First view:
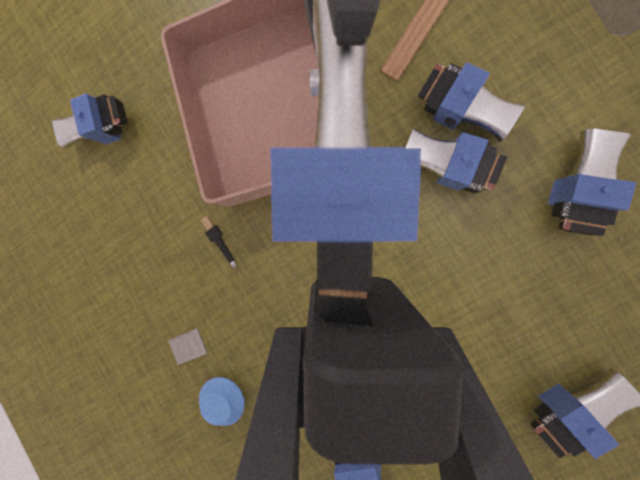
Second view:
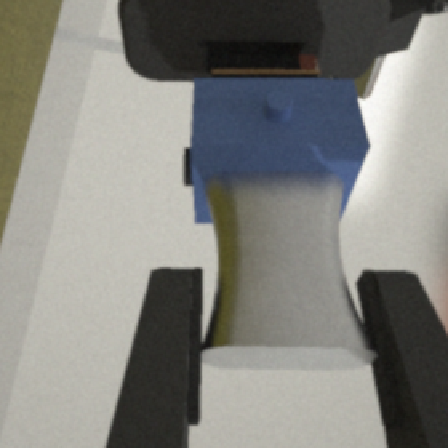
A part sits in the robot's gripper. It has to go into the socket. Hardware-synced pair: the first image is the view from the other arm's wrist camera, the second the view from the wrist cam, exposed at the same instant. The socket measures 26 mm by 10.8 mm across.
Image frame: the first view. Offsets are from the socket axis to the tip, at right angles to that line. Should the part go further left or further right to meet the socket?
right
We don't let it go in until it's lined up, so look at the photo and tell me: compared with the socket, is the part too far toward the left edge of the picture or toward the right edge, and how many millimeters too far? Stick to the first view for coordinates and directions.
Toward the left edge, 2 mm
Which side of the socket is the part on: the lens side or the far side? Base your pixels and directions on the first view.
the lens side
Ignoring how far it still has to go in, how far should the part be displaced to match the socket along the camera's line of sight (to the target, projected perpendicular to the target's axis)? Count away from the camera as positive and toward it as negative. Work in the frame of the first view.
+3 mm
